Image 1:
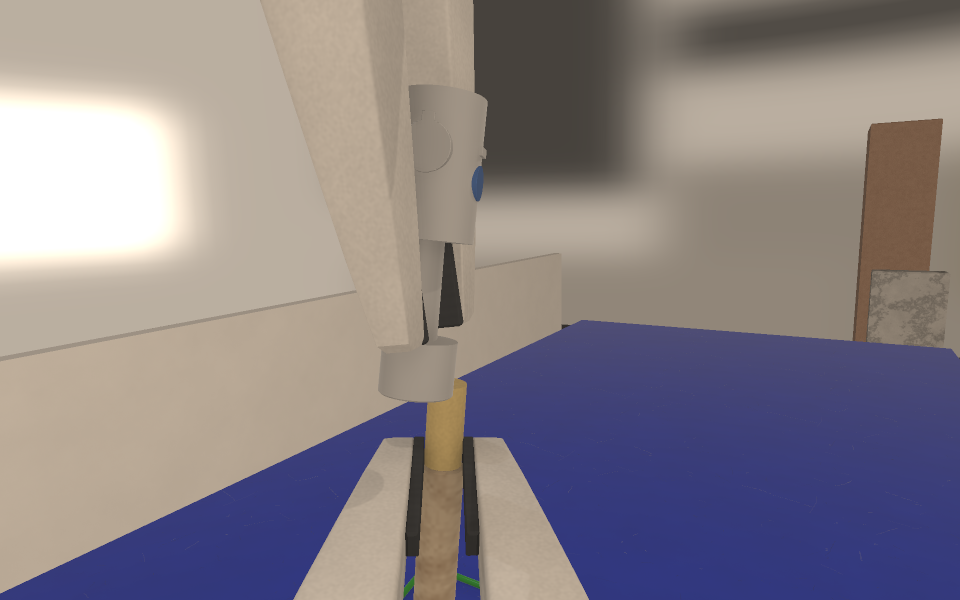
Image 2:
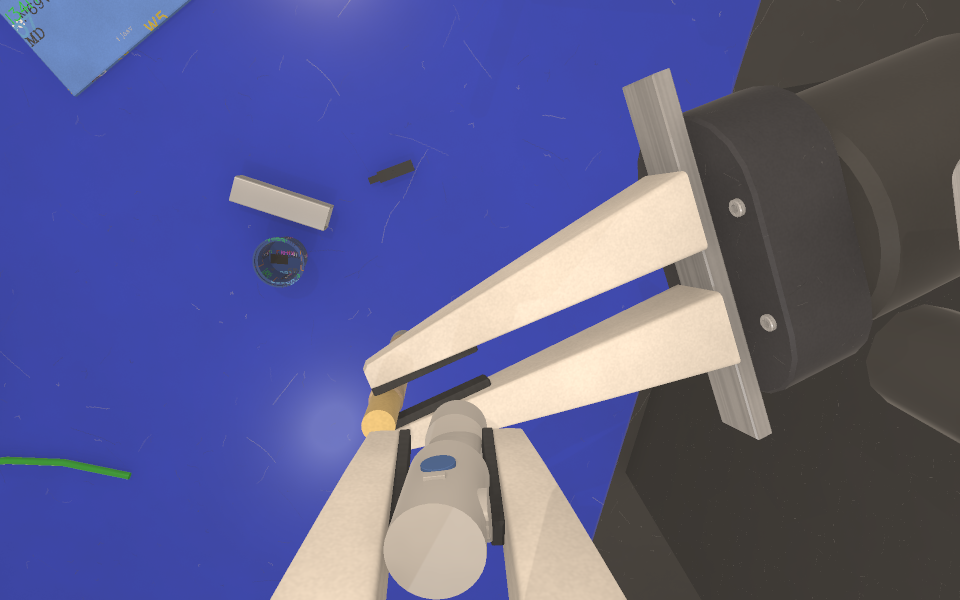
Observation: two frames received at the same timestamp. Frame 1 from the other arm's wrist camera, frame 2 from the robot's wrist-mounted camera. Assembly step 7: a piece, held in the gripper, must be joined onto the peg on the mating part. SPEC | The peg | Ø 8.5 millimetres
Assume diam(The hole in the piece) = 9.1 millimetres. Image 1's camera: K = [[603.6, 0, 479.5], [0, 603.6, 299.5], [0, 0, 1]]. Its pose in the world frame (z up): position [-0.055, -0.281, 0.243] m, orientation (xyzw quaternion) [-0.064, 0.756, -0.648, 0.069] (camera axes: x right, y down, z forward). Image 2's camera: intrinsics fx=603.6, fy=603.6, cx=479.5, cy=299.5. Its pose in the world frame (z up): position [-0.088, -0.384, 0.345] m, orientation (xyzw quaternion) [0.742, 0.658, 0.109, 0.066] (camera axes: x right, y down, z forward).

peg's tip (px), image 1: (447, 382)
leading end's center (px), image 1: (415, 393)
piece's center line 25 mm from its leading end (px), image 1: (427, 260)
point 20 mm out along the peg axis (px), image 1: (453, 293)
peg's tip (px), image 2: (378, 426)
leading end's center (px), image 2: (458, 427)
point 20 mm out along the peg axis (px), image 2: (368, 459)
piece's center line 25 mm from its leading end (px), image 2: (450, 470)
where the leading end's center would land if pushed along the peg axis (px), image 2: (458, 422)
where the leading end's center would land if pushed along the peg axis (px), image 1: (414, 411)
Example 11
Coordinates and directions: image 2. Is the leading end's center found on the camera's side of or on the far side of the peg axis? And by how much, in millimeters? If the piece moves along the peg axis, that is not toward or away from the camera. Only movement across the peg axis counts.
3.2 mm to the camera's side
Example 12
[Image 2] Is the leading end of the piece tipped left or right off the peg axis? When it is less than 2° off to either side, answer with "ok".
right
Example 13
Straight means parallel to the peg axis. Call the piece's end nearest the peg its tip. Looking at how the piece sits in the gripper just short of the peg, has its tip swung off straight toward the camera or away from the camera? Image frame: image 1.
Its tip has swung 5° toward the camera.
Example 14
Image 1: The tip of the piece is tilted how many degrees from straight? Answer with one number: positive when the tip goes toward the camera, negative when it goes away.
+5°
